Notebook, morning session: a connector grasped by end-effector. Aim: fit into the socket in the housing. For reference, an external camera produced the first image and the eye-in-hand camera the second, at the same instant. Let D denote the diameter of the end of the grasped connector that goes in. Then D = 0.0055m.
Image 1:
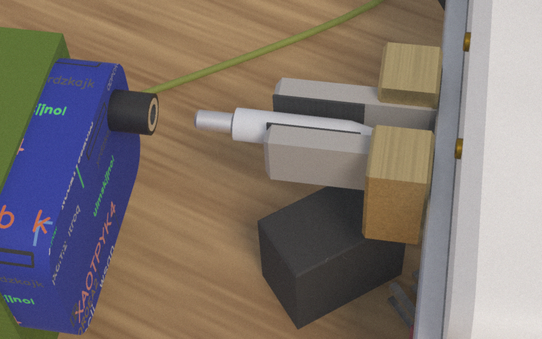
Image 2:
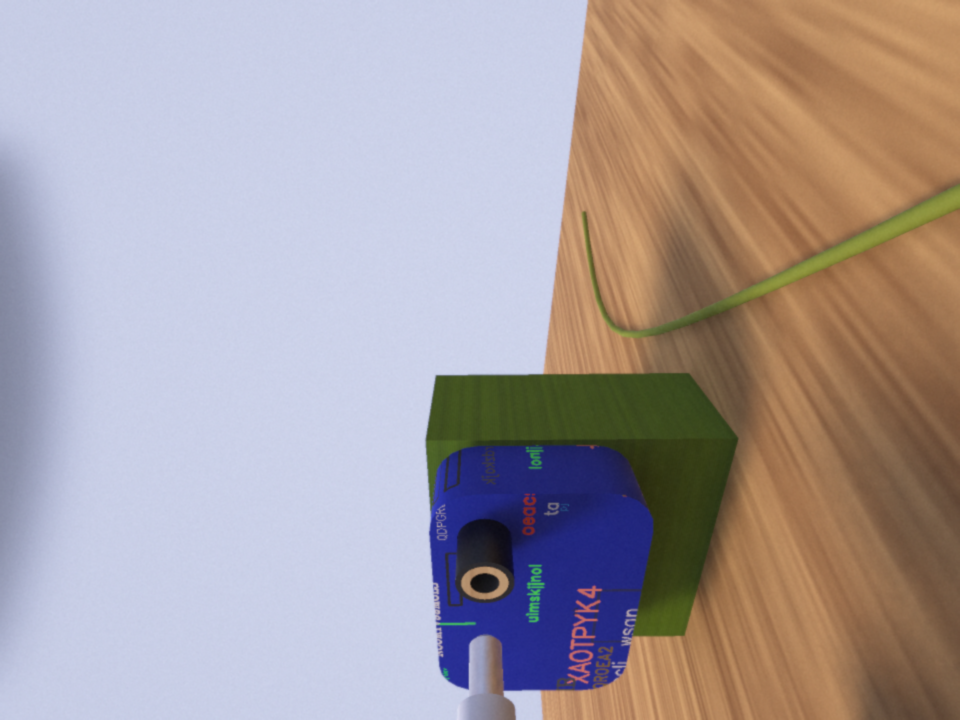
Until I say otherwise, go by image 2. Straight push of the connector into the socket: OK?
Yes. It's lined up and straight, so guide it straight in.
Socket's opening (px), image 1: x=152, y=114
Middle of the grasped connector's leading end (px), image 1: x=195, y=119
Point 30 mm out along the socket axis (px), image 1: x=261, y=126
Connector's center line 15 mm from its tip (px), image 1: x=250, y=125
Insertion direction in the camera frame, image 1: [-0.98, -0.12, 0.13]
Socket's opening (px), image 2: x=484, y=583
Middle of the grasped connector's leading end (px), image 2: x=485, y=641
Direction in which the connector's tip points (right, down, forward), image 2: [0.00, -0.46, 0.89]
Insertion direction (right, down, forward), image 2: [0.00, -0.46, 0.89]
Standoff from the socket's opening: 11.9 mm
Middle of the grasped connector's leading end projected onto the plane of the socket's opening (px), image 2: x=484, y=583
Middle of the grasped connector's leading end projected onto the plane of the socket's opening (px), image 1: x=153, y=114
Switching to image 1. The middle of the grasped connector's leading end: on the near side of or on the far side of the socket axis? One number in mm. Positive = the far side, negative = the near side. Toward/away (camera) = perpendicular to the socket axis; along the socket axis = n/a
0.0
